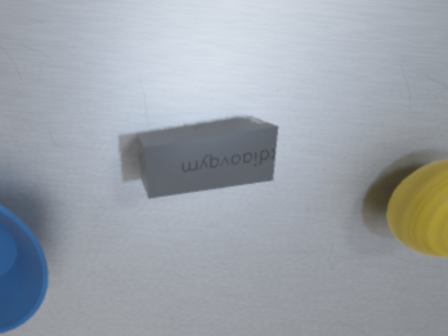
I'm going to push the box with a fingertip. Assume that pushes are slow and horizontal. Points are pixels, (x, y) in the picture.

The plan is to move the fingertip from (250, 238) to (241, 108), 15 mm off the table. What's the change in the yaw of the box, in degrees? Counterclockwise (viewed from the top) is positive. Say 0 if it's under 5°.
57
